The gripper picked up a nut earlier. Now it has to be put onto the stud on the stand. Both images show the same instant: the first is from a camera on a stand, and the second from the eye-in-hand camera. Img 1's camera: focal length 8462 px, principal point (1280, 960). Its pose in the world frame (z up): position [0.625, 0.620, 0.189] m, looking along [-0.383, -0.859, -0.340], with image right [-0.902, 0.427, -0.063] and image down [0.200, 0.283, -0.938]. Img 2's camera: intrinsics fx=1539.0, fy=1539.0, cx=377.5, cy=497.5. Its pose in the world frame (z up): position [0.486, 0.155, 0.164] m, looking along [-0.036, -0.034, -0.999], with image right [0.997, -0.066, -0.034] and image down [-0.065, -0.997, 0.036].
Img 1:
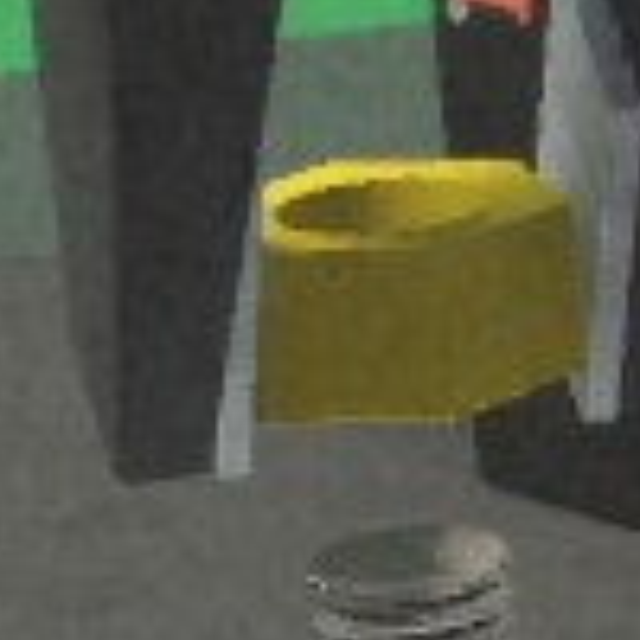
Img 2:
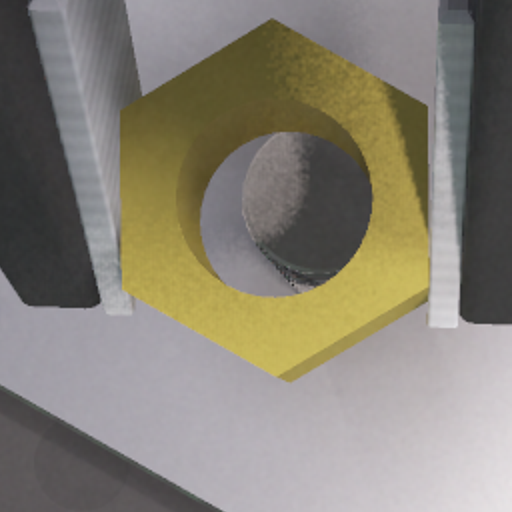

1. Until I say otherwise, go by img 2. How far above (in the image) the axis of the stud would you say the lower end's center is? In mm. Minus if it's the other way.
-3.2
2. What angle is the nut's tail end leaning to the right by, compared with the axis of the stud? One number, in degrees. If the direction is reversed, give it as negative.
0
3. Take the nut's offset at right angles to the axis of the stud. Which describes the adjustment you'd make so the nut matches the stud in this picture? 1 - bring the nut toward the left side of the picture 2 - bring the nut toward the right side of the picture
2
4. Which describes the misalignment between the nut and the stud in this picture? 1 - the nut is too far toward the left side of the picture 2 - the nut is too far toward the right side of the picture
1
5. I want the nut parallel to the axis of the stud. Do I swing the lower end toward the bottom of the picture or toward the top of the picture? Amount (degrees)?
0 deg
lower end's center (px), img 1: (398, 377)
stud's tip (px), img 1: (407, 553)
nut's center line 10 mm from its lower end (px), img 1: (381, 208)
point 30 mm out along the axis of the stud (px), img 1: (355, 45)
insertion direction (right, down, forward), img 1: [0.06, 0.94, 0.34]
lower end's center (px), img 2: (289, 221)
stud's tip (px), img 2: (318, 196)
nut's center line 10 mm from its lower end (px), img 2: (274, 198)
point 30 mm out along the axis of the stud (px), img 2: (279, 110)
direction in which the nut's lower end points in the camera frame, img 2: [0.03, -0.04, 1.00]
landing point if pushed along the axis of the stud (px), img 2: (300, 239)
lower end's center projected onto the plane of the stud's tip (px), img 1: (414, 535)
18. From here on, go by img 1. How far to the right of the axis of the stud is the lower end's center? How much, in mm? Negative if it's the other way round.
0.5
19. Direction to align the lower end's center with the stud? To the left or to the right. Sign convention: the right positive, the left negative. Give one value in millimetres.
-0.5
